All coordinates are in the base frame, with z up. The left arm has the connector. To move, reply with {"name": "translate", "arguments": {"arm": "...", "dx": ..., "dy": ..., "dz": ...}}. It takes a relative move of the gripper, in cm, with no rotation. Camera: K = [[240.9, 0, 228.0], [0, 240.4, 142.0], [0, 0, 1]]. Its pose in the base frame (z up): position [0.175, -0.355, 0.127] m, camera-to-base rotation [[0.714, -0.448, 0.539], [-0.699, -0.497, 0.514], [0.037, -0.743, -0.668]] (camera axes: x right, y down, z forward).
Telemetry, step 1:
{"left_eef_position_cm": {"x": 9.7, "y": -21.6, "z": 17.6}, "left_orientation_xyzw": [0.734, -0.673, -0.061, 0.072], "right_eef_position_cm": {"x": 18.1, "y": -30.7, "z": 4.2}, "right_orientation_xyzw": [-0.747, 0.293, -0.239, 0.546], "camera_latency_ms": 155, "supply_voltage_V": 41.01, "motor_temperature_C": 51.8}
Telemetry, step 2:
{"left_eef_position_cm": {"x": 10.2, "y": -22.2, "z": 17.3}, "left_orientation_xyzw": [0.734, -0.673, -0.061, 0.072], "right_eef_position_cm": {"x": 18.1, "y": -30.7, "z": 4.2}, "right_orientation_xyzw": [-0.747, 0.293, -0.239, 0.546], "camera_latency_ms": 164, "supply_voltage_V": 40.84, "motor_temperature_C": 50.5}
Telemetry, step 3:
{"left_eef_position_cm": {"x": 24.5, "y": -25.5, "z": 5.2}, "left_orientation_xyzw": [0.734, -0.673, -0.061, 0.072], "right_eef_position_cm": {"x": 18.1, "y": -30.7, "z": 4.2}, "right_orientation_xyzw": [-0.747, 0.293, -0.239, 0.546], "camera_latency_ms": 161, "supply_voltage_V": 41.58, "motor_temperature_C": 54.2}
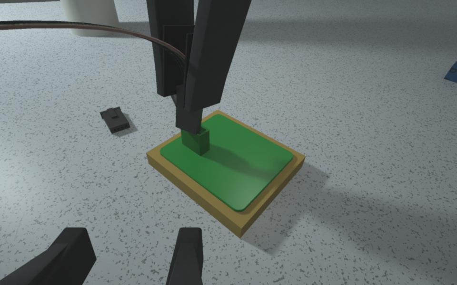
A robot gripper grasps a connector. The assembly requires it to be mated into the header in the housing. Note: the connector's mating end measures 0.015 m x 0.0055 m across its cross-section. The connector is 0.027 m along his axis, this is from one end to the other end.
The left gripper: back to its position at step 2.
{"name": "translate", "arguments": {"arm": "left", "dx": -14.3, "dy": 3.3, "dz": 12.1}}
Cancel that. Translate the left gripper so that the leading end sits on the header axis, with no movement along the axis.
{"name": "translate", "arguments": {"arm": "left", "dx": 0.5, "dy": 0.0, "dz": 0.0}}
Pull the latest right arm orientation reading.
[-0.747, 0.293, -0.239, 0.546]
